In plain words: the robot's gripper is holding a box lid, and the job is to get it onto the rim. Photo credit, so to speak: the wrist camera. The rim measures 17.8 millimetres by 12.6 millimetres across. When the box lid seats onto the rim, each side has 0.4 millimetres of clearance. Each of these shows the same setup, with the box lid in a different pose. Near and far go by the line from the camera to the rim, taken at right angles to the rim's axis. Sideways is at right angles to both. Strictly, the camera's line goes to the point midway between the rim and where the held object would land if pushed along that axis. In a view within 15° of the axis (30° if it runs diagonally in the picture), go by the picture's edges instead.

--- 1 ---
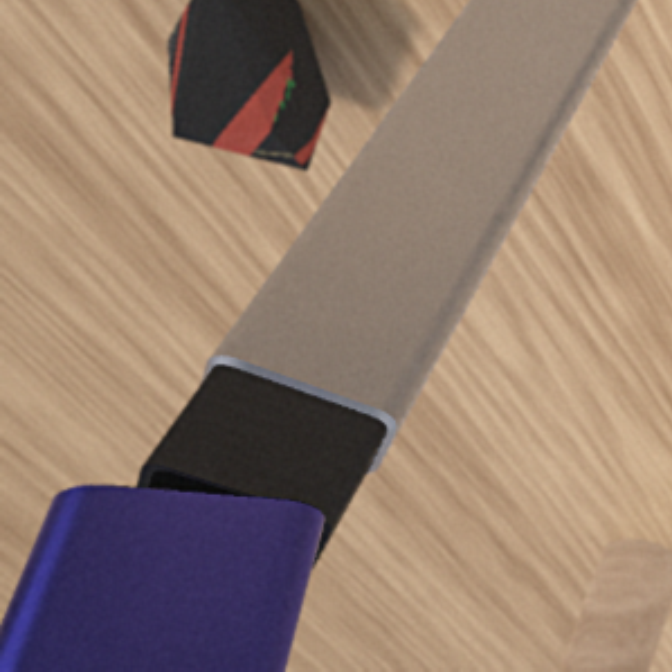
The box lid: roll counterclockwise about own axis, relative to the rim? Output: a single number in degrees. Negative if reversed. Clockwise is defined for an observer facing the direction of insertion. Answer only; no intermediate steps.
2
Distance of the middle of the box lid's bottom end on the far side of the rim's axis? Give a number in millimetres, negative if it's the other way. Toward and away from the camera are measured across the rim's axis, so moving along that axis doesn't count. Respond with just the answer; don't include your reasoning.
-3.9

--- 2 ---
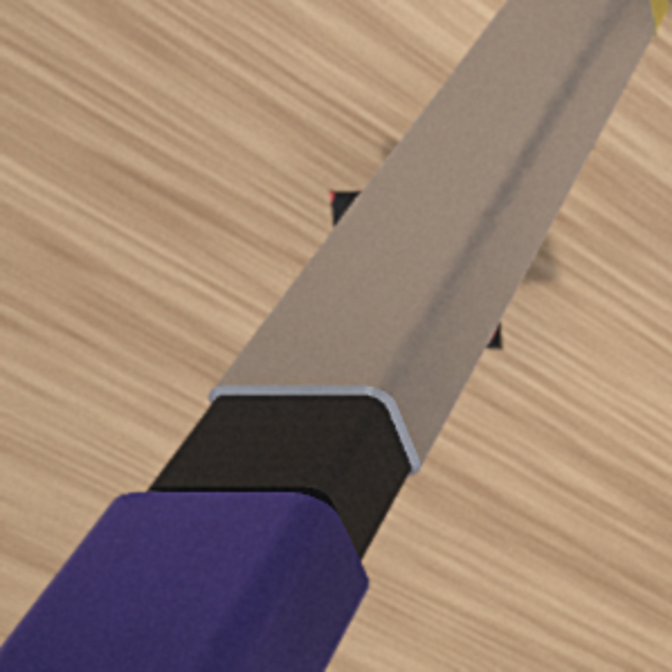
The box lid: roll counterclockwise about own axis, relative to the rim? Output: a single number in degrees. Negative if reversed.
0
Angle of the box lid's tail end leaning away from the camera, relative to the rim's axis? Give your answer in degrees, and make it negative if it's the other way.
0
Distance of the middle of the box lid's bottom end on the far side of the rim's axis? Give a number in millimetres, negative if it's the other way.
0.0

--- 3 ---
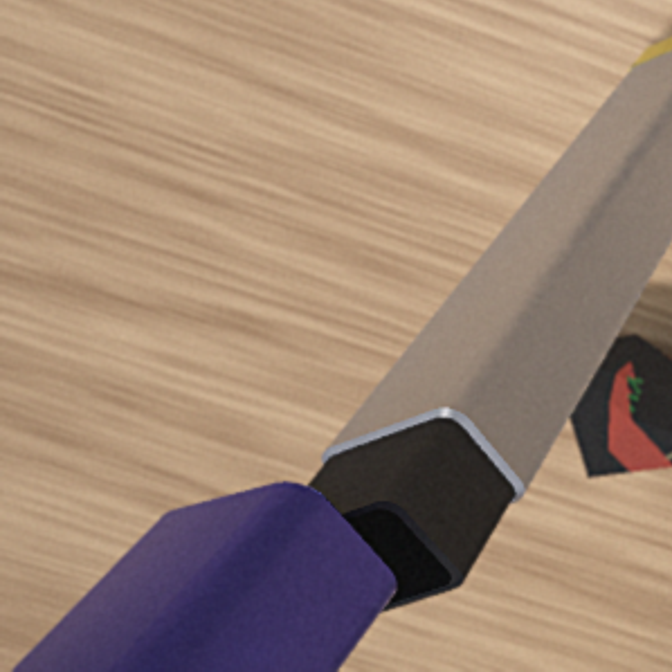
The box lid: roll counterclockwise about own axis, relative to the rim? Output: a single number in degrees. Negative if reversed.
-1
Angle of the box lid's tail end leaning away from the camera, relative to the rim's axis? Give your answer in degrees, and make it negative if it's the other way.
5

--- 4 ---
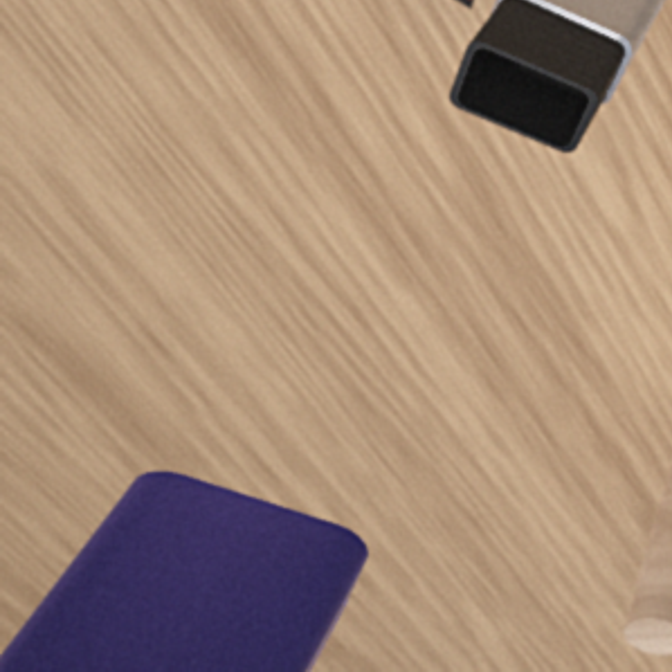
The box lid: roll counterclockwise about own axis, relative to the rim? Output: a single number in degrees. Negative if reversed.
0
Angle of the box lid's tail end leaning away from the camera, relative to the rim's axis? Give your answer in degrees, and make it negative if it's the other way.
-3
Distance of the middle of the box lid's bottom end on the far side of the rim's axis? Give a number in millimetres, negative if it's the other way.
7.4

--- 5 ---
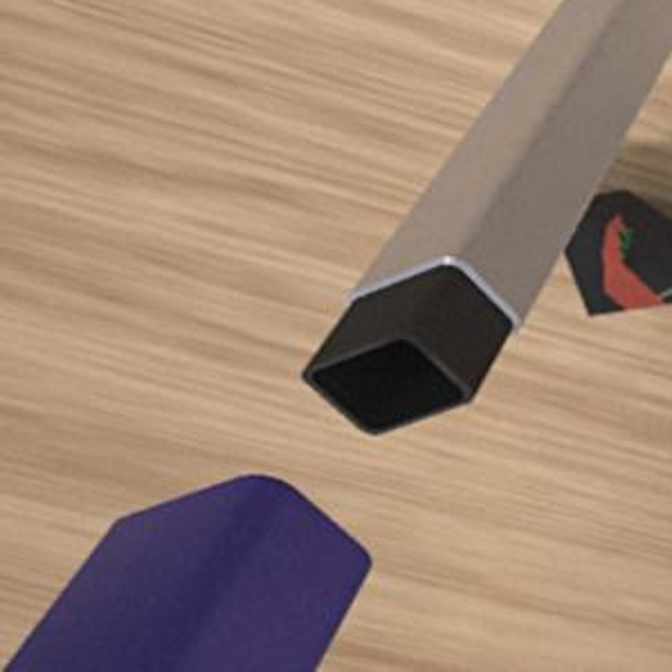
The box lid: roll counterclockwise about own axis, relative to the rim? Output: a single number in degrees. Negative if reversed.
-2
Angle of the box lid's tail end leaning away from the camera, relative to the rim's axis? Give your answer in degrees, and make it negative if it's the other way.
-2
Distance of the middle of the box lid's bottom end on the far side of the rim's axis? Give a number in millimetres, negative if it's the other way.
-8.6

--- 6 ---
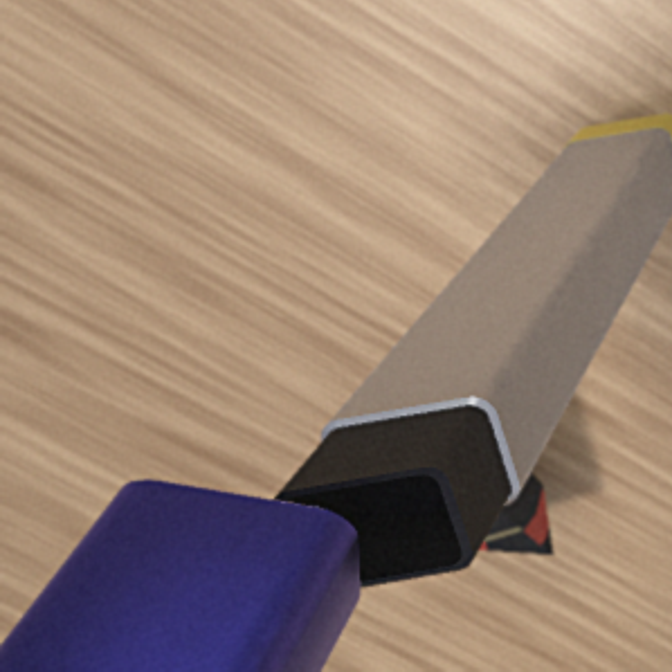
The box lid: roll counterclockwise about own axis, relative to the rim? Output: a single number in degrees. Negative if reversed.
-23
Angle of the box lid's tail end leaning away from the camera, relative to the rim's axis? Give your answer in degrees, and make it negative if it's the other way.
16

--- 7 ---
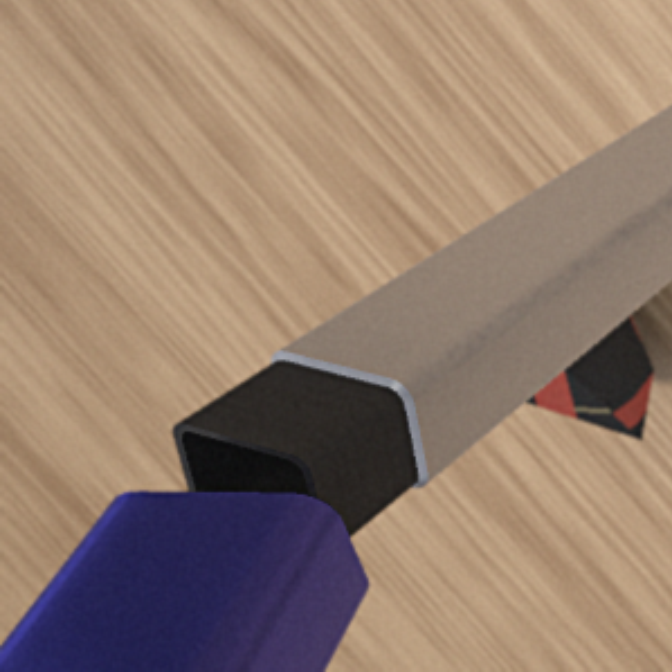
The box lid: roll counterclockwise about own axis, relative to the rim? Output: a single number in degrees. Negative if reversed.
-1
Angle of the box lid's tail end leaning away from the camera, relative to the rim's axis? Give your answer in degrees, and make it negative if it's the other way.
-6
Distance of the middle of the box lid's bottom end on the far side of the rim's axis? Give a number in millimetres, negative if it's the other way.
-1.6

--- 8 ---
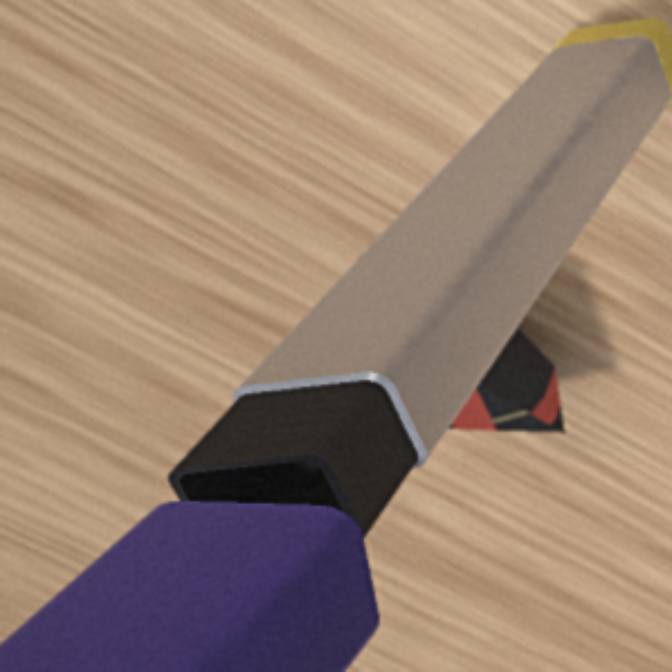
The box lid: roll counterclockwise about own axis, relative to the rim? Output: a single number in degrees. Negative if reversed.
-9
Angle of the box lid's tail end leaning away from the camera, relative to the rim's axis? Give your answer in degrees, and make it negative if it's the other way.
-5
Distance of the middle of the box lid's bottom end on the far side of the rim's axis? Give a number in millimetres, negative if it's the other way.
-4.3
